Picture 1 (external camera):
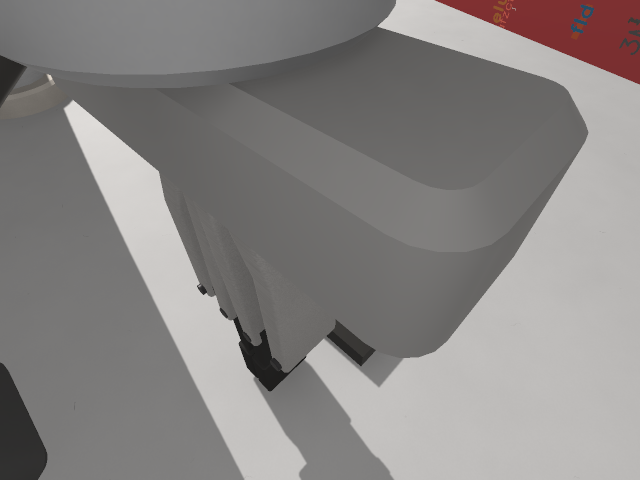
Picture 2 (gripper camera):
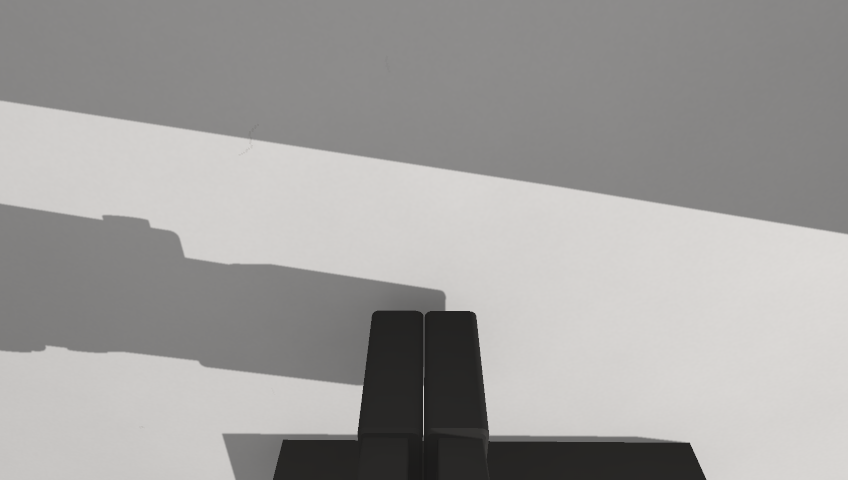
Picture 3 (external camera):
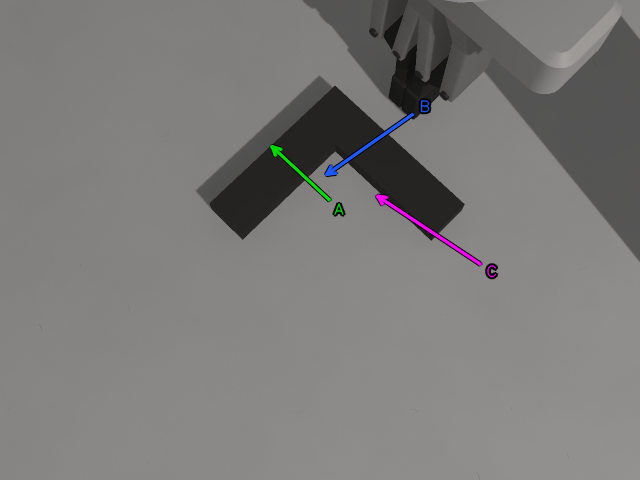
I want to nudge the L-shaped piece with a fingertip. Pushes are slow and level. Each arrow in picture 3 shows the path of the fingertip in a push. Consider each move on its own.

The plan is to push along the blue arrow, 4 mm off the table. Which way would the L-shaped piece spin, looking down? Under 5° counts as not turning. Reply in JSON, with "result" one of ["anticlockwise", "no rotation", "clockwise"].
{"result": "no rotation"}

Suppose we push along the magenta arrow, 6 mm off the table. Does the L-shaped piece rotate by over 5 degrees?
No.

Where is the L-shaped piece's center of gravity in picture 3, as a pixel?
[336, 168]
